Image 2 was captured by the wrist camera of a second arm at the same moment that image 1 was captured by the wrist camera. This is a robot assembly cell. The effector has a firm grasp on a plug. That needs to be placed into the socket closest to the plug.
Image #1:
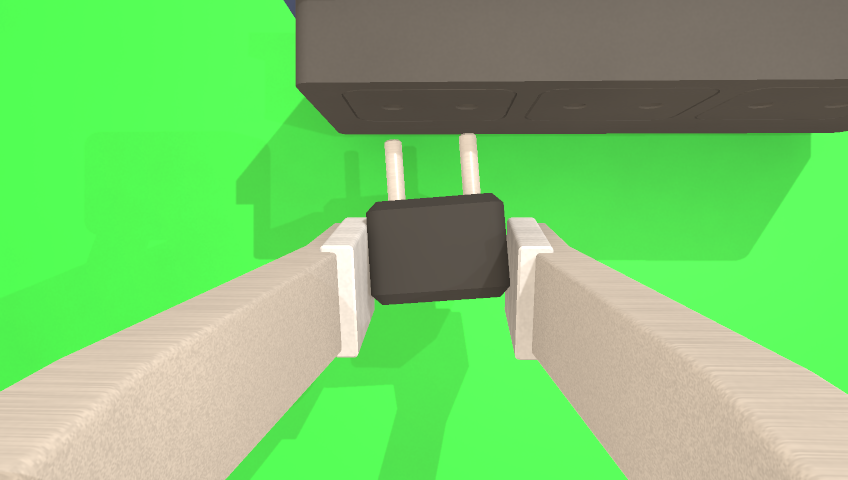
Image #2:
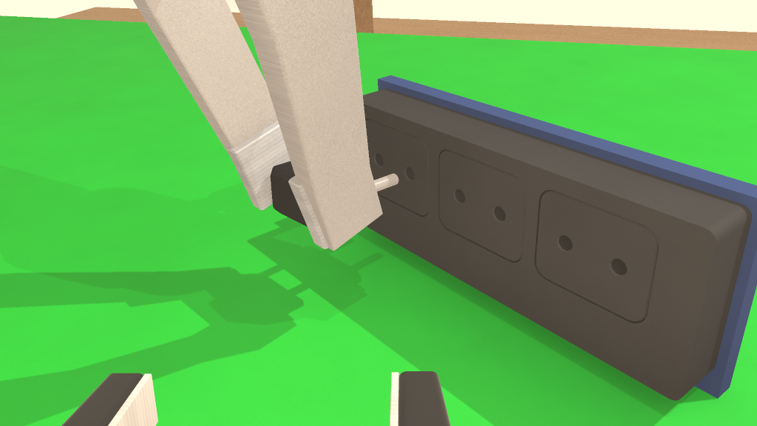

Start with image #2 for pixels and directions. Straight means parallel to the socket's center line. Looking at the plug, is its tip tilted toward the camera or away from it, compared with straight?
away

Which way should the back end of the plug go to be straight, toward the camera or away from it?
Away from the camera, by 6°.

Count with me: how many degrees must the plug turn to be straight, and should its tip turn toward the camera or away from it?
6 degrees, toward the camera.
